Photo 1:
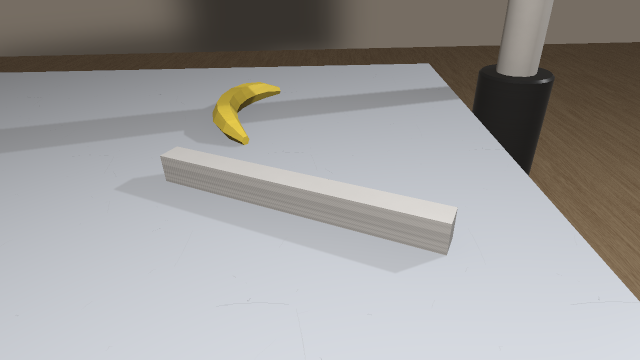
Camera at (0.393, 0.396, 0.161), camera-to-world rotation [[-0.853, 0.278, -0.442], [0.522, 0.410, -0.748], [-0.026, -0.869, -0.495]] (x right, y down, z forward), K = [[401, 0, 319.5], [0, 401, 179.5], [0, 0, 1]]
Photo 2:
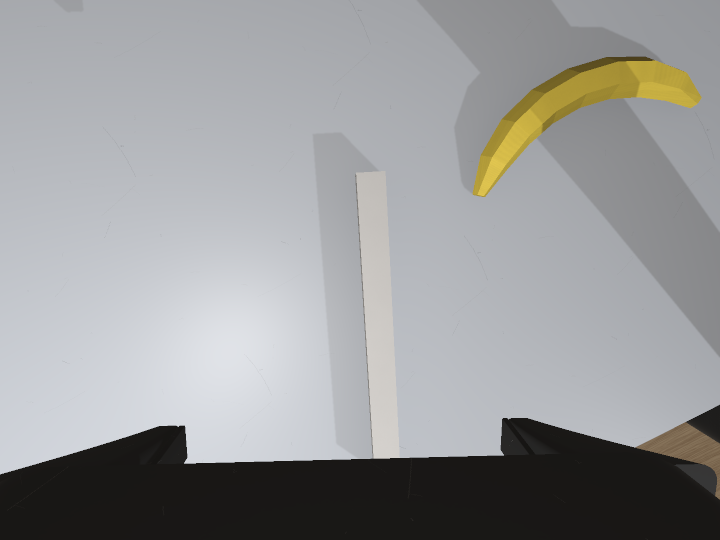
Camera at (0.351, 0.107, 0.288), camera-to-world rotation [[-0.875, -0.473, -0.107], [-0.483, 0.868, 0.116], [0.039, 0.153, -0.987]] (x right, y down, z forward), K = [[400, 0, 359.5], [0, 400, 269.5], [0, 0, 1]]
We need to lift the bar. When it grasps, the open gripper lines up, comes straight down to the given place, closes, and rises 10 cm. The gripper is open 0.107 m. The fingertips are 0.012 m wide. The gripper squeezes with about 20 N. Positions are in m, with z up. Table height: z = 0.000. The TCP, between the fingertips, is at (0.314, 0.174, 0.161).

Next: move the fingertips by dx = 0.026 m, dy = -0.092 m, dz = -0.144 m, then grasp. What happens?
It's held firmly, and lifts cleanly.

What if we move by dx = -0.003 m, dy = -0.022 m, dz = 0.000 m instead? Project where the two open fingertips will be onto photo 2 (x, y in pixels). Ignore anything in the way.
(224, 392) and (542, 385)

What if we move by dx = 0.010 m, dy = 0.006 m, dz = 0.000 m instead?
(152, 443) and (468, 435)

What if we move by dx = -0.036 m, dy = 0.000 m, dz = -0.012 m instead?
(287, 463) and (566, 456)
